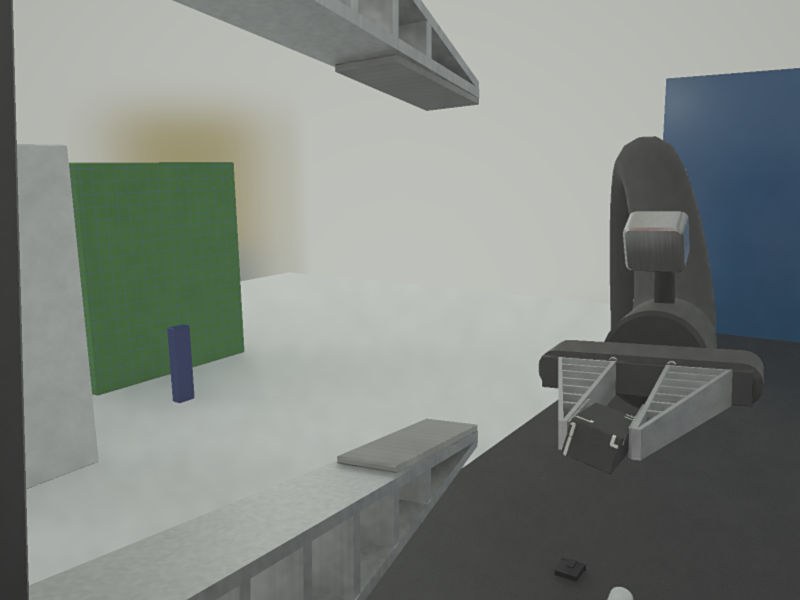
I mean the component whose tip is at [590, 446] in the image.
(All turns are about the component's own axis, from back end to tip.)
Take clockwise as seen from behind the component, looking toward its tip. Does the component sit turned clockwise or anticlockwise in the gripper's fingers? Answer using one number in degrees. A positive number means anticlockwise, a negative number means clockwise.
15.5
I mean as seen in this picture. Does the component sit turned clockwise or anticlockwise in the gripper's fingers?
clockwise
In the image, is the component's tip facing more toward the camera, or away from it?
toward
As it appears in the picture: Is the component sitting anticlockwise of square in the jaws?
no
